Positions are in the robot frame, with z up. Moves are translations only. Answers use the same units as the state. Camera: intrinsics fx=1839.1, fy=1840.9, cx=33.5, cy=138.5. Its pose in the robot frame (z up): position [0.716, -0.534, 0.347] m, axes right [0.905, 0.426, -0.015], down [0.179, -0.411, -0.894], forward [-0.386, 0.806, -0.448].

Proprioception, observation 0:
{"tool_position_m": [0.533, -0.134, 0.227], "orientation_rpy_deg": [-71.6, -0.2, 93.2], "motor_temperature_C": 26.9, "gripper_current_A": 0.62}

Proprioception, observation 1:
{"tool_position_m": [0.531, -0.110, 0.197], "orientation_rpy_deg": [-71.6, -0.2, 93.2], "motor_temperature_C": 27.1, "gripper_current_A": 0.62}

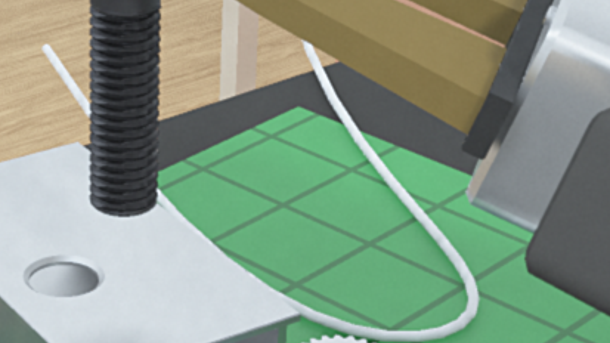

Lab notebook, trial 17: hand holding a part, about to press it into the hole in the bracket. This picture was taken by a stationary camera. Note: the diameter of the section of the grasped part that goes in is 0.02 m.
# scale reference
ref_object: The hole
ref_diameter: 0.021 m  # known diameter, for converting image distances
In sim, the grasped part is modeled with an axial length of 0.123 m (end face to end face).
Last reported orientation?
[-71.6, -0.2, 93.2]
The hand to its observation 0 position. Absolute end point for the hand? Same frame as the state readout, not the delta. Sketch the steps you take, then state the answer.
Now at [0.531, -0.110, 0.197]
Move by [0.002, -0.024, 0.030]
x: 0.531 + 0.002 = 0.533
y: -0.110 - 0.024 = -0.134
z: 0.197 + 0.030 = 0.227
Answer: [0.533, -0.134, 0.227]
